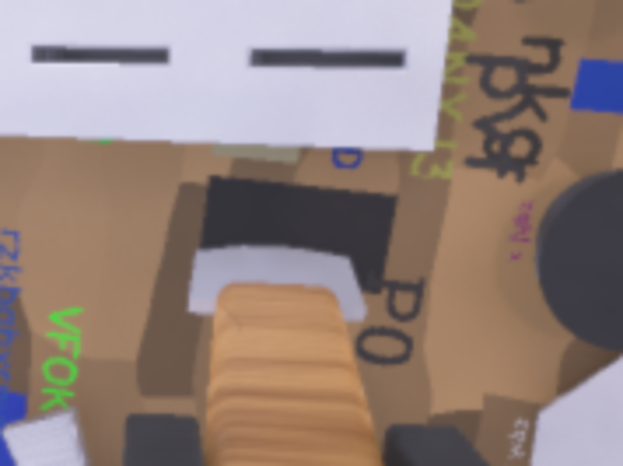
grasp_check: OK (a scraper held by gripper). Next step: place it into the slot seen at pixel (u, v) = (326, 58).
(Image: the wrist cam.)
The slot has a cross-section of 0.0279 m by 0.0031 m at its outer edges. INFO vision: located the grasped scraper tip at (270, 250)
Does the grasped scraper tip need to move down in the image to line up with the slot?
No
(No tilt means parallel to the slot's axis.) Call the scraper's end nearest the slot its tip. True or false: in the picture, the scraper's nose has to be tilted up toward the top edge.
False
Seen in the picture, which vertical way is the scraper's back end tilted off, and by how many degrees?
Down, 5.7°
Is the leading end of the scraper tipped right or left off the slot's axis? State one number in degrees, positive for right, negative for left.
-6.9
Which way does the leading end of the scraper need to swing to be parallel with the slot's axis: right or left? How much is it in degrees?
6.9° right
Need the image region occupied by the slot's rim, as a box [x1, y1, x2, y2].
[249, 48, 406, 69]
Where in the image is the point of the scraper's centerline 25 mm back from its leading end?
(273, 286)
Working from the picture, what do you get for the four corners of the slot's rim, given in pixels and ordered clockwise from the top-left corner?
(251, 48), (406, 51), (404, 69), (249, 66)
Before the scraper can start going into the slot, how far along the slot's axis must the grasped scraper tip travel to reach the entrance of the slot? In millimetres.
Unclear when looking along the axis: probably 0 to 24 mm. A side view would help.
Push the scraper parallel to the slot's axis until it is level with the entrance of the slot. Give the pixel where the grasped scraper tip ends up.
(275, 242)
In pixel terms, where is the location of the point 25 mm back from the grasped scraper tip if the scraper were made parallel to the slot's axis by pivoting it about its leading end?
(256, 270)
